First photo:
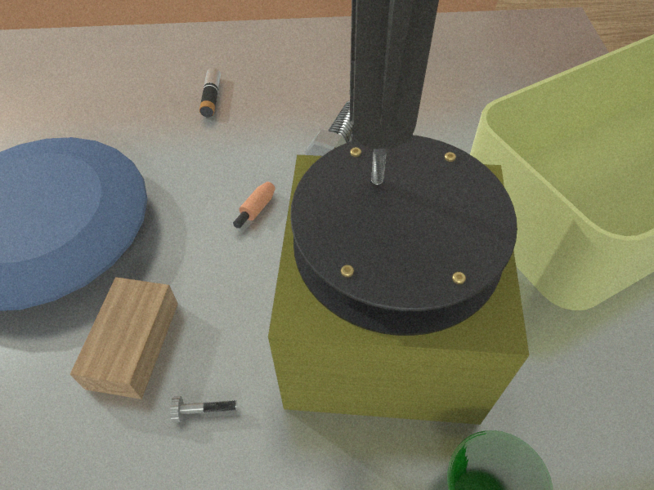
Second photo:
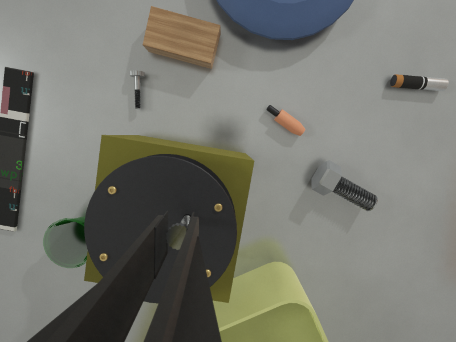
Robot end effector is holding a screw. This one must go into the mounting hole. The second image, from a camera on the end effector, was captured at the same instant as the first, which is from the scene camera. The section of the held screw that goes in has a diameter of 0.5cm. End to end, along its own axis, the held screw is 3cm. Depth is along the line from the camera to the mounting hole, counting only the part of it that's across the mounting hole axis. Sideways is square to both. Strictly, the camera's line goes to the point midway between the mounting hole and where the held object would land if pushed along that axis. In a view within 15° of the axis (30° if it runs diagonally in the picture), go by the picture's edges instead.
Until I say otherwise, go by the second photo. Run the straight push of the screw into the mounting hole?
Yes. It's lined up and straight, so slide it straight in.
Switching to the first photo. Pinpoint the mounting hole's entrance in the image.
(377, 182)
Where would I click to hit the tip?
(377, 180)
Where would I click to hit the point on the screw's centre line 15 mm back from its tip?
(379, 153)
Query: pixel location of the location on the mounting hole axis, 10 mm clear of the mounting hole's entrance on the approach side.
(379, 165)
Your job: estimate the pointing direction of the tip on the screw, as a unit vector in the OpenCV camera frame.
[0.01, 0.58, 0.81]
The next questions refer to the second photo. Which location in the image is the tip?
(186, 219)
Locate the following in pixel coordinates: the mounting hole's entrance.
(187, 219)
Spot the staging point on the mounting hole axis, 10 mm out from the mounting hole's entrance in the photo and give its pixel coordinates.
(185, 224)
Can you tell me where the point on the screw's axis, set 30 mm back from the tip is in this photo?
(178, 237)
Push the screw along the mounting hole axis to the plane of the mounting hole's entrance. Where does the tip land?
(187, 218)
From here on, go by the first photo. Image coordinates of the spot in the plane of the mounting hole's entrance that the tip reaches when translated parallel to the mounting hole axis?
(376, 182)
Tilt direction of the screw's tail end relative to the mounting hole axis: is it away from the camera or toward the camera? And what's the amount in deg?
0°
